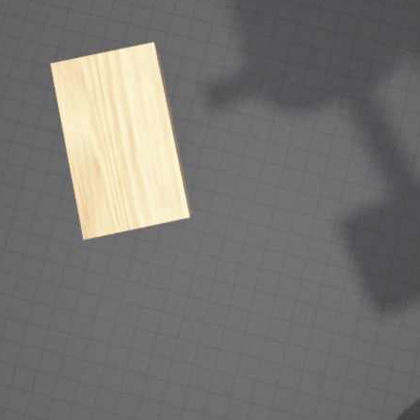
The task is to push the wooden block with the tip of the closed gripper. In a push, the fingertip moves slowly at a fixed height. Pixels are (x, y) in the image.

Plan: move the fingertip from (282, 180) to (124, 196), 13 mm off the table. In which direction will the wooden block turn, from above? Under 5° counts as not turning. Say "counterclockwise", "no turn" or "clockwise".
clockwise
